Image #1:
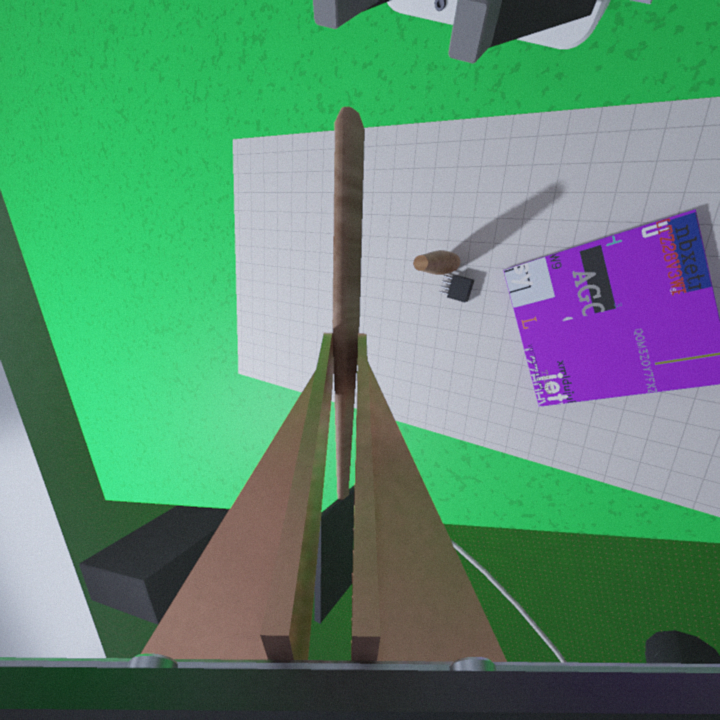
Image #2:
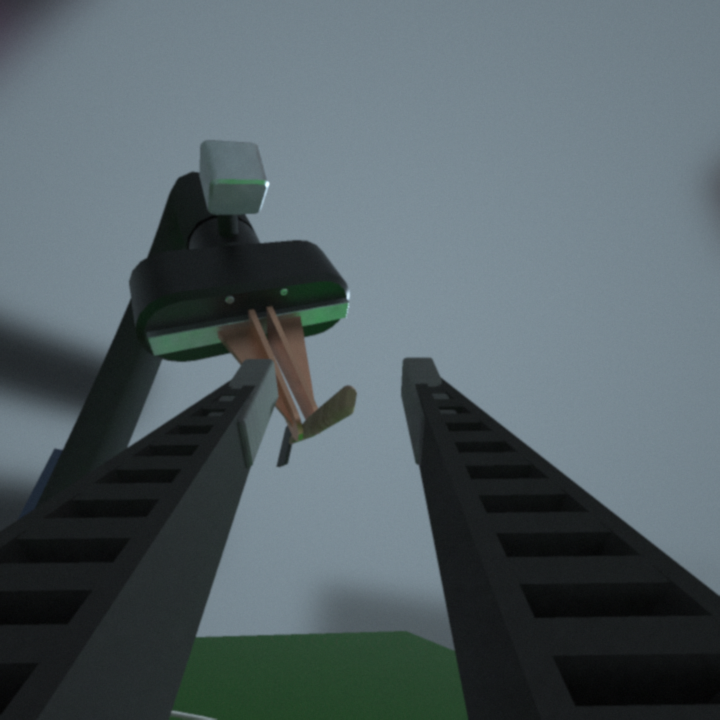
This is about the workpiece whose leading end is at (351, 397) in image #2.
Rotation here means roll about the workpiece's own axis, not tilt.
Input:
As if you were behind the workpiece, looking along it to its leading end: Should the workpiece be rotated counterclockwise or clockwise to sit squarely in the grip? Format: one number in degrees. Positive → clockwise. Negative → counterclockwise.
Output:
30.2
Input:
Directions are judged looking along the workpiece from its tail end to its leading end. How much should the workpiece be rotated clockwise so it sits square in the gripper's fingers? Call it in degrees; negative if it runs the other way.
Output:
30.2
